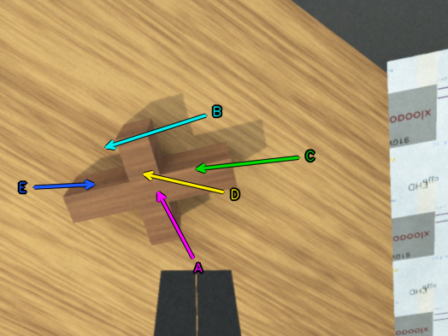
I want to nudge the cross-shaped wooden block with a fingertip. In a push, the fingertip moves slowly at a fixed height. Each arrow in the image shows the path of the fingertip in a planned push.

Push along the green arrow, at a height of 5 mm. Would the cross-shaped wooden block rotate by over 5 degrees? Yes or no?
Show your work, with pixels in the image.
The push goes from [297, 157] to [197, 168].
In the image, it goes mostly left.
The center of mass is at [151, 181]. Projected to the push's height, it's at [152, 175].
The push's line passes through the center of mass.
Pushing left, through the center of mass, slides it with almost no turn.
Answer: No
